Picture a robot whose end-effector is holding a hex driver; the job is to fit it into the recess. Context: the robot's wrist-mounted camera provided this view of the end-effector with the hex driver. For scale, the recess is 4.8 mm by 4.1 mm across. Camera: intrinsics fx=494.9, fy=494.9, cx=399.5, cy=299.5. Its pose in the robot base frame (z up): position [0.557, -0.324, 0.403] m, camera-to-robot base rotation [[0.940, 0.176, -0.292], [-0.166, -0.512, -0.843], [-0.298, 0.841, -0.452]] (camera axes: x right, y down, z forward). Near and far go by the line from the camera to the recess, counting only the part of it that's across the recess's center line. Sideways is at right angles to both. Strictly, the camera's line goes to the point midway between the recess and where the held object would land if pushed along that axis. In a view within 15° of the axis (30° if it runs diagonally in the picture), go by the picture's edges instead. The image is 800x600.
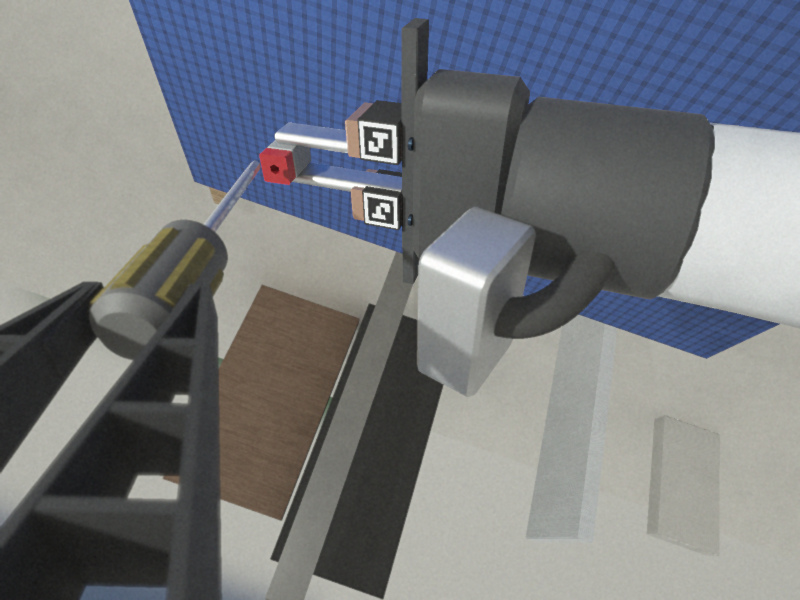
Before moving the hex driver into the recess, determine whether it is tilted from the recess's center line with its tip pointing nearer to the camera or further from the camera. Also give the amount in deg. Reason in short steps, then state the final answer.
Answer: If it were straight, the hex driver would be seen about 41° from end-on
It's seen about 26° from end-on
Its back end leans 41 - 26 = 15° nearer to the camera, so its tip points further from the camera
So: 15° further
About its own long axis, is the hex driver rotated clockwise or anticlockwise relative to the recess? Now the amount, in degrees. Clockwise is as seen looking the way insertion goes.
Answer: Unclear from this view: probably between 24° clockwise and 8° anticlockwise. I'd look again from closer, or from another side.
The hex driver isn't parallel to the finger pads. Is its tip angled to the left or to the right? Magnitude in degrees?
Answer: 0°
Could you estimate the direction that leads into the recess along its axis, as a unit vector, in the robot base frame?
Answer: [-0.06, -0.32, -0.95]
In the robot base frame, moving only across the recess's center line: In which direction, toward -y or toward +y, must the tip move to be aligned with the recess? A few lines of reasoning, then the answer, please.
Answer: Move toward the bottom of the picture ≈ 6.2 mm, along [0.62, -0.75, 0.21]
Move further from the camera ≈ 3.3 mm, along [-0.78, -0.57, 0.25]
y: 6.2 × -0.75 + 3.3 × -0.57 = -6.5 mm
So: -y
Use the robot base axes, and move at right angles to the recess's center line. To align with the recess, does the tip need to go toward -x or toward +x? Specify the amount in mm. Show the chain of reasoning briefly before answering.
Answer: Move toward the bottom of the picture ≈ 6.2 mm, along [0.62, -0.75, 0.21]
Move further from the camera ≈ 3.3 mm, along [-0.78, -0.57, 0.25]
x: 6.2 × 0.62 + 3.3 × -0.78 = 1.3 mm
So: 1.3 mm +x
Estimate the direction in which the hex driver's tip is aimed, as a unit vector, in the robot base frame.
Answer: [-0.32, -0.40, -0.86]
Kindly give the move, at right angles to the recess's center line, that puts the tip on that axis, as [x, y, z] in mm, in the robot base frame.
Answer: [1.3, -6.6, 2.1]
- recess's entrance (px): (274, 169)
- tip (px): (256, 165)
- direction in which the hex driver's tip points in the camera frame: [0.02, -0.57, 0.82]
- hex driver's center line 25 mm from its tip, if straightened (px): (222, 195)
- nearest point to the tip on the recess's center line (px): (263, 181)
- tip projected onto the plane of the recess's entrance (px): (268, 153)
